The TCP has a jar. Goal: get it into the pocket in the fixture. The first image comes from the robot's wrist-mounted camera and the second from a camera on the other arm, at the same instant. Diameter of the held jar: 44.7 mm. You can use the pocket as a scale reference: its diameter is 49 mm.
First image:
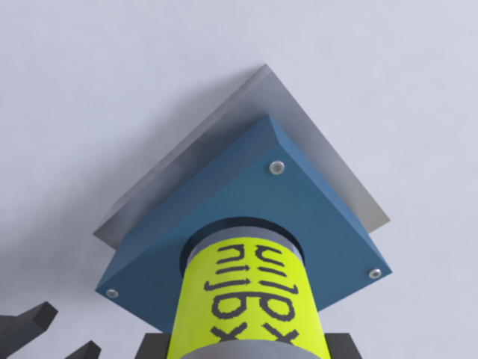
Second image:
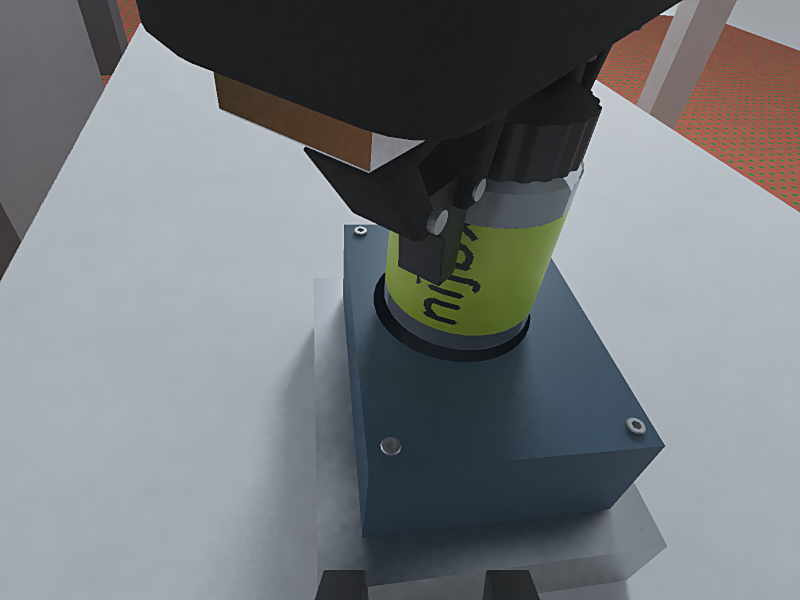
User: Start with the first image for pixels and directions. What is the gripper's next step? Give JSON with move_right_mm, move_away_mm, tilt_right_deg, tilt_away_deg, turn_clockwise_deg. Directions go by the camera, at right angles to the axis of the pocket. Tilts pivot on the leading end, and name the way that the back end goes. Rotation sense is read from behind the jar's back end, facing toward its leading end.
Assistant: {"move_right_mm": -1.0, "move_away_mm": -0.6, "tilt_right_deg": 0, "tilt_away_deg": 0, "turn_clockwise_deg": 0}
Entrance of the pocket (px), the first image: [242, 267]
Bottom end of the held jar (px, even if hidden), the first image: [244, 269]
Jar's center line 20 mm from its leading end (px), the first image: [246, 315]
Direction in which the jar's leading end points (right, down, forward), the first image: [0.00, -0.46, 0.89]
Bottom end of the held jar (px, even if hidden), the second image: [455, 300]
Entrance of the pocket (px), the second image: [452, 301]
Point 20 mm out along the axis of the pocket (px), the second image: [463, 249]
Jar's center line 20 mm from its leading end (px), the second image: [467, 248]
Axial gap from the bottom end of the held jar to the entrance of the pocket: 0.1 mm
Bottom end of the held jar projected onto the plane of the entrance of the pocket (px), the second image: [455, 300]
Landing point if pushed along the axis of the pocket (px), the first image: [244, 268]
